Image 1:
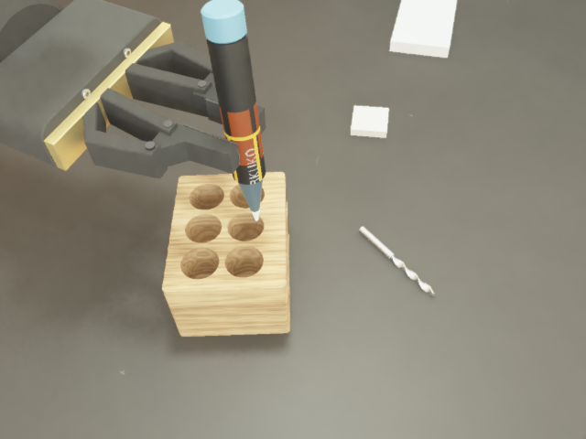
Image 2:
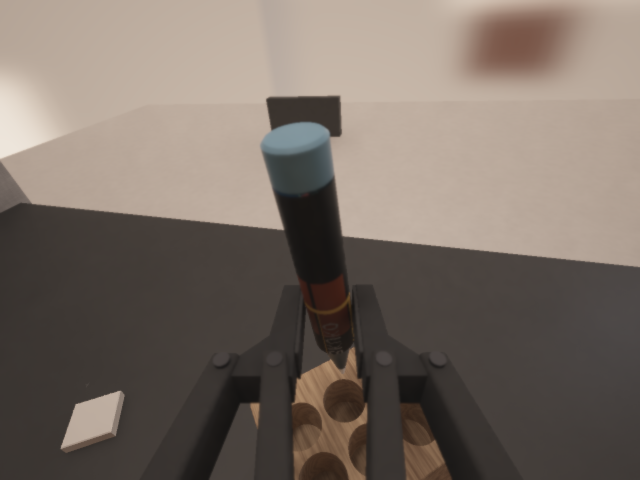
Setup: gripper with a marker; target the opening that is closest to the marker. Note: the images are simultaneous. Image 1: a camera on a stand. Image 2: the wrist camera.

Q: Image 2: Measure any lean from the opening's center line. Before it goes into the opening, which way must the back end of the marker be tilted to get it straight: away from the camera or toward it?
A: The back end must be tilted 3.7° away from the camera.
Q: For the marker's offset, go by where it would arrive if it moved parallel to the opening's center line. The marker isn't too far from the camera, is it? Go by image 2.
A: Yes, it is.
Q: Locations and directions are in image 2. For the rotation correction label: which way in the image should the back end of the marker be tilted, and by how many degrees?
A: Right, 3.7°
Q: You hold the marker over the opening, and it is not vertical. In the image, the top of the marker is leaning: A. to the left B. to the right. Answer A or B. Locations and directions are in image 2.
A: A
